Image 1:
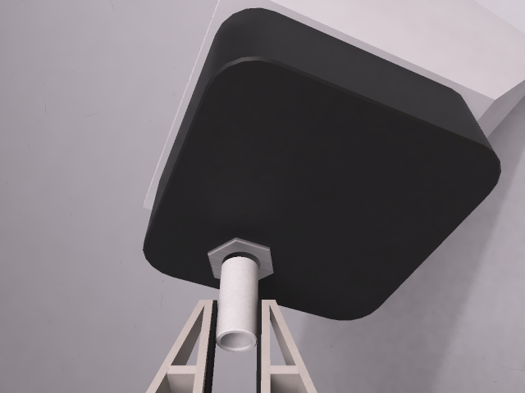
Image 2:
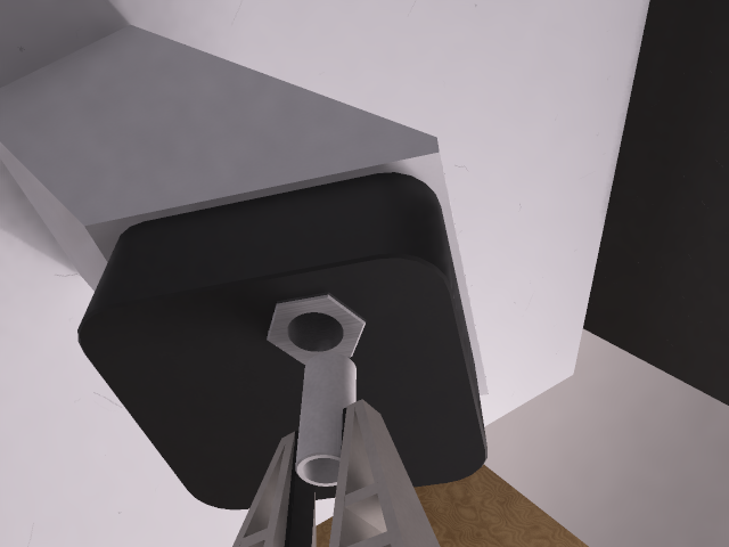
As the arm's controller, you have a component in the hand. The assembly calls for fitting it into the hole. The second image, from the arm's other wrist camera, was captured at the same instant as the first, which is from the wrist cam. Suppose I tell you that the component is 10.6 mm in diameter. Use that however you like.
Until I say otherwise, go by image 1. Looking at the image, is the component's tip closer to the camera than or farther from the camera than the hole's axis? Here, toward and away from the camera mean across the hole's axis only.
closer
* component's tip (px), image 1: (239, 269)
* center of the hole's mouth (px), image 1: (241, 264)
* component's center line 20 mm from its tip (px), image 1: (236, 328)
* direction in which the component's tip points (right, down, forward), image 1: [0.00, -0.66, 0.75]
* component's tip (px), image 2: (330, 370)
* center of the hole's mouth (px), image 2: (315, 332)
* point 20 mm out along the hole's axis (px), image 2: (308, 409)
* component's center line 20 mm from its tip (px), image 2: (325, 453)
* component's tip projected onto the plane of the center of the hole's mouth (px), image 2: (332, 347)
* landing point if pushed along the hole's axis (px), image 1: (240, 252)
